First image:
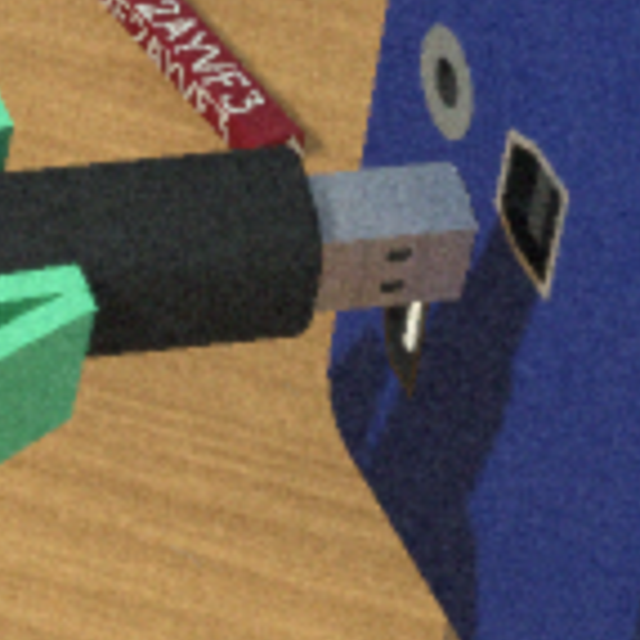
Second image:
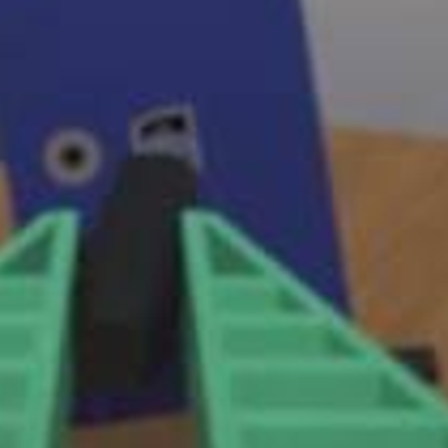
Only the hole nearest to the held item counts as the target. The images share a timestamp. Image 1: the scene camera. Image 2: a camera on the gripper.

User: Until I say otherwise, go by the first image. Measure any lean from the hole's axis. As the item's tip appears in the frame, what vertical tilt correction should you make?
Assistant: Tip tilted up
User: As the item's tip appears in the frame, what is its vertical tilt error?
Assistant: Tip tilted down
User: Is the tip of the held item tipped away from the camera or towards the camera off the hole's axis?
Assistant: towards
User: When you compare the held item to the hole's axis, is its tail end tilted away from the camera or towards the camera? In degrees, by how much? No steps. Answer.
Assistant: away, 8°
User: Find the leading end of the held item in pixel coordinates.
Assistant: x=459, y=224
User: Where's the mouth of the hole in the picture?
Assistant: x=530, y=206
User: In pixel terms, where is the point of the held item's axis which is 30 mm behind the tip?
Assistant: x=56, y=264
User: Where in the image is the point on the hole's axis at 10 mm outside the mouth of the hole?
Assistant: x=406, y=230
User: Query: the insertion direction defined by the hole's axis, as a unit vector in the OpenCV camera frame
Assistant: [0.93, -0.20, 0.30]
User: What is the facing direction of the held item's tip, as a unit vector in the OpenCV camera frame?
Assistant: [0.98, -0.11, 0.17]
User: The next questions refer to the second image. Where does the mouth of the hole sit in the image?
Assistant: x=165, y=142
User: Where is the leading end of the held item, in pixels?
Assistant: x=168, y=157
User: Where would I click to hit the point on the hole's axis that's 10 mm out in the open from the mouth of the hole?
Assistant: x=167, y=167
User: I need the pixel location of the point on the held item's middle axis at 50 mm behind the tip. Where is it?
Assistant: x=111, y=355
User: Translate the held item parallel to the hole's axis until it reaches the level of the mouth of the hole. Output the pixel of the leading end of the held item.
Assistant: x=167, y=143
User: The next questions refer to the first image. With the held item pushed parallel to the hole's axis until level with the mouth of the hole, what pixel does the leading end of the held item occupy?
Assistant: x=531, y=210
